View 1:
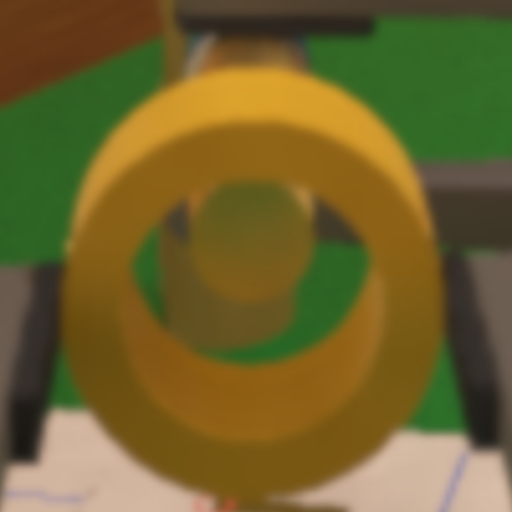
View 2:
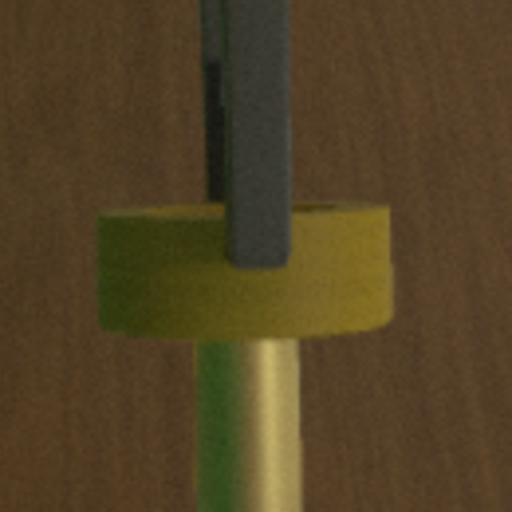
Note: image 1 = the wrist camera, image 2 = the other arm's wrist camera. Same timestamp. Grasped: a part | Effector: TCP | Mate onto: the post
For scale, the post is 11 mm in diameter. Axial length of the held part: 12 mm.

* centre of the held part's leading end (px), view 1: (251, 244)
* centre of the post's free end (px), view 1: (251, 239)
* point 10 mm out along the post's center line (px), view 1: (252, 294)
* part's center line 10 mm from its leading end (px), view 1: (252, 300)
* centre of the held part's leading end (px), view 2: (245, 321)
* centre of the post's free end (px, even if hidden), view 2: (245, 330)
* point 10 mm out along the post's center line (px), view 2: (243, 234)
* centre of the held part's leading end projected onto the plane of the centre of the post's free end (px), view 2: (245, 330)
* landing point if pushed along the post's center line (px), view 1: (251, 239)
